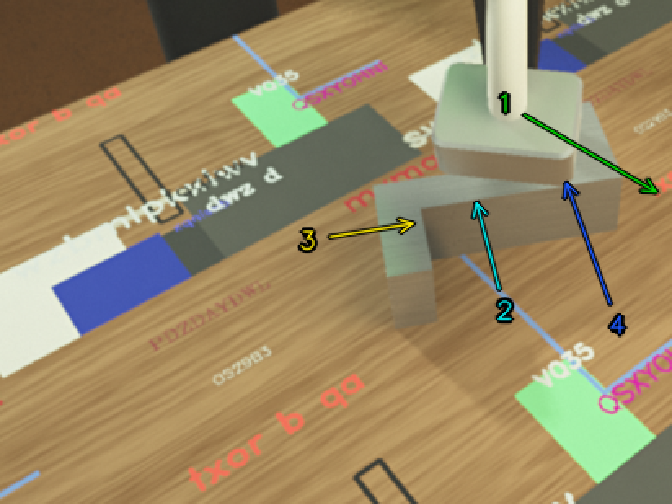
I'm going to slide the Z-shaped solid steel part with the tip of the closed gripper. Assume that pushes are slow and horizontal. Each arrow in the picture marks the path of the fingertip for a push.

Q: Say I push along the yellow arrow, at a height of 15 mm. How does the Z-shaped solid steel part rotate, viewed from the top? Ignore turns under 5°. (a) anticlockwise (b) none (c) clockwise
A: b
